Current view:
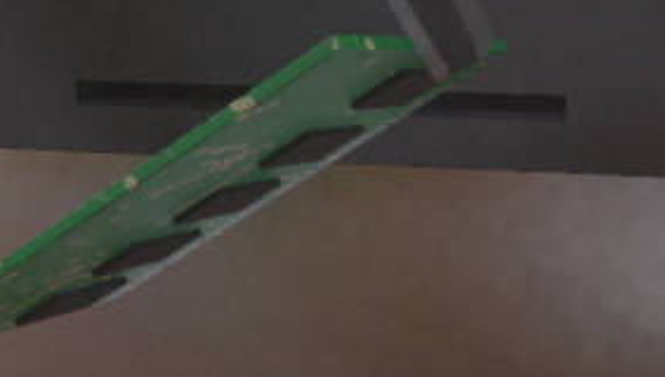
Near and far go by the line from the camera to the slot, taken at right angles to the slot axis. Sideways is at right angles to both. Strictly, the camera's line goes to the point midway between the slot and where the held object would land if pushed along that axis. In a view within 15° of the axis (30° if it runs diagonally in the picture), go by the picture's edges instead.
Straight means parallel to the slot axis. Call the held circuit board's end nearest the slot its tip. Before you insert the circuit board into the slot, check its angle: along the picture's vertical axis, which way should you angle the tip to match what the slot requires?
Up

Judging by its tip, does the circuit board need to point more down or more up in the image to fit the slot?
up

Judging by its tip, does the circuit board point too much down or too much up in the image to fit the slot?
down

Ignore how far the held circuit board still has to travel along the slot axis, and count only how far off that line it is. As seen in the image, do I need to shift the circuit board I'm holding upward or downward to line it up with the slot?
upward

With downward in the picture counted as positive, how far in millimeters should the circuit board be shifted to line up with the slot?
-8 mm

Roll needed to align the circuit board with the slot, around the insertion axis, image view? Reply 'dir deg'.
cw 32

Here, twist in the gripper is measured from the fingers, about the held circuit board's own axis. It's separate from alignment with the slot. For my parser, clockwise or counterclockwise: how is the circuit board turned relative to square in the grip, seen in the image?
counterclockwise

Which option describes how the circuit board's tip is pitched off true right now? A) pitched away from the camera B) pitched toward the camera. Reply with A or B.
B

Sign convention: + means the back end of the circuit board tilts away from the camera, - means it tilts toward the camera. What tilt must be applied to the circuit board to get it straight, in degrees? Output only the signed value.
-3
